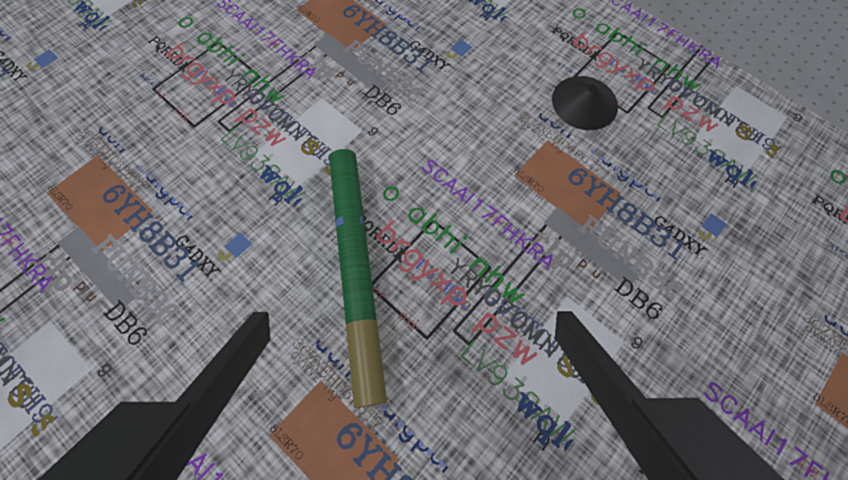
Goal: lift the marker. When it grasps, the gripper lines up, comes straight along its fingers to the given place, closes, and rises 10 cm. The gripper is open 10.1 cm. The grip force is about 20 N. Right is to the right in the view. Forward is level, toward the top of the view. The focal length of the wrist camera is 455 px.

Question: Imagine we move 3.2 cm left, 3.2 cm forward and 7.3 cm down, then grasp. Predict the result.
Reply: It's held firmly, and lifts cleanly.
